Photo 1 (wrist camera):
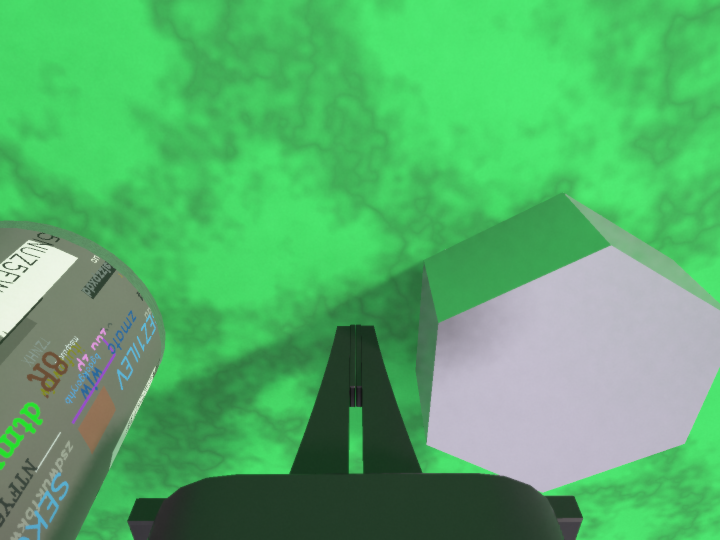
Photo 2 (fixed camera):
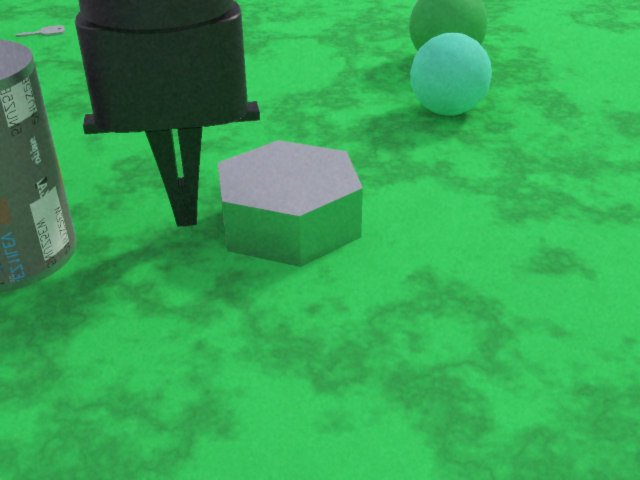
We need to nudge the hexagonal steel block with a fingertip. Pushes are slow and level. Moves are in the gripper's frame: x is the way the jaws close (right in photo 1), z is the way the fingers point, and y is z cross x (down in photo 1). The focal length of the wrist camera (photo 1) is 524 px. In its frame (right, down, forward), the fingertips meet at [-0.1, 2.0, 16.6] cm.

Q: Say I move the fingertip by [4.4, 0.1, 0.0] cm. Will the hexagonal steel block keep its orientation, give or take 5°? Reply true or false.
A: true
